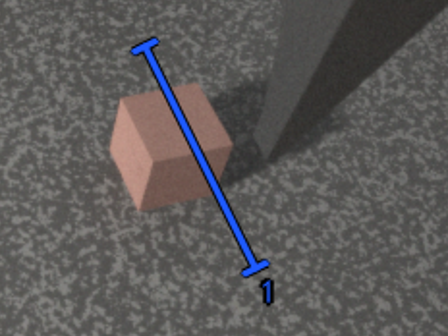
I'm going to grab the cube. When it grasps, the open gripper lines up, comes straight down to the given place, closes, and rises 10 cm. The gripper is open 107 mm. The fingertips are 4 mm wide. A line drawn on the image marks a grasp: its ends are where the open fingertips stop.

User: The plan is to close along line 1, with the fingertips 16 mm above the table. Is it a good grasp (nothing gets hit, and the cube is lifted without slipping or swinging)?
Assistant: Yes
